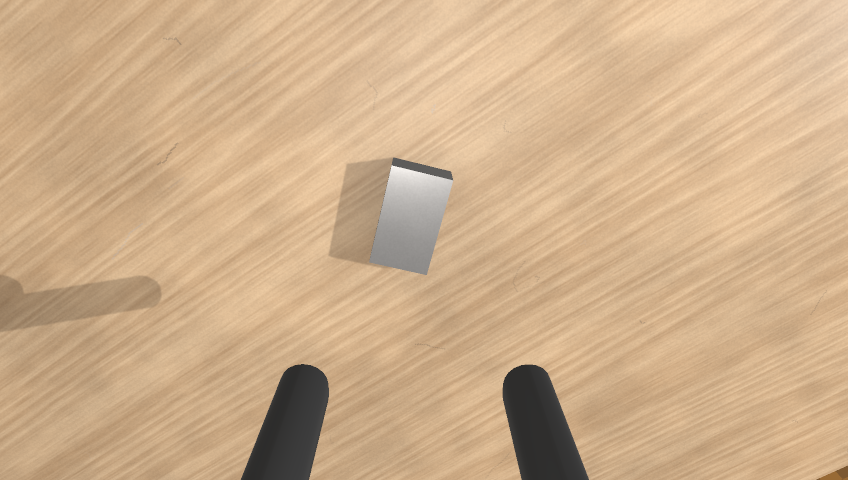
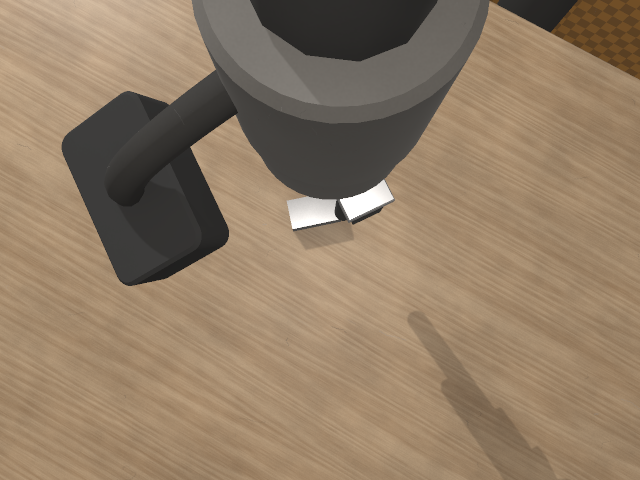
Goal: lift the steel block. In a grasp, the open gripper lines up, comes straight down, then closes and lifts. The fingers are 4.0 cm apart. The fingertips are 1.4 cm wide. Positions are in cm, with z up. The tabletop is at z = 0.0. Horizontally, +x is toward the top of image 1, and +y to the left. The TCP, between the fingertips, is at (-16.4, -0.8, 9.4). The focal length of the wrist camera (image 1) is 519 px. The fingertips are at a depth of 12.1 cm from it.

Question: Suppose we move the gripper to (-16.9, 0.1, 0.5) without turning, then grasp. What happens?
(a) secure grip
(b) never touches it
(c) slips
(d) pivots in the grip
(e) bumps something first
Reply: a

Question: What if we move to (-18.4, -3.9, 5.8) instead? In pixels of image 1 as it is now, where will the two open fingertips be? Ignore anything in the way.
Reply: (451, 364) and (579, 364)

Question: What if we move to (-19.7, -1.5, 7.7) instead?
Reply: (372, 442) and (512, 442)

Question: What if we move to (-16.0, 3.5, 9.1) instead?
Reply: (145, 364) and (317, 364)

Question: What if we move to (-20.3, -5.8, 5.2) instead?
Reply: (506, 400) and (625, 400)

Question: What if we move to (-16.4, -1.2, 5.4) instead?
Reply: (361, 301) and (492, 302)

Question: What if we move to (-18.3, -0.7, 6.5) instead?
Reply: (344, 375) and (478, 375)
